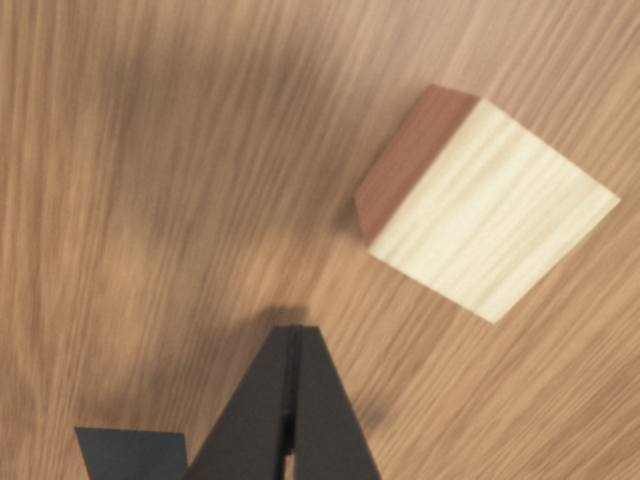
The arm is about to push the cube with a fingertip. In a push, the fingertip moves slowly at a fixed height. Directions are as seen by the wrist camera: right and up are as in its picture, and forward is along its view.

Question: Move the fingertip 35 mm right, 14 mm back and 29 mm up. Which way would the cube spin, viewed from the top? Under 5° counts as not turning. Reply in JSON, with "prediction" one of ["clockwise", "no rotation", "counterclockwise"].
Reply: {"prediction": "counterclockwise"}
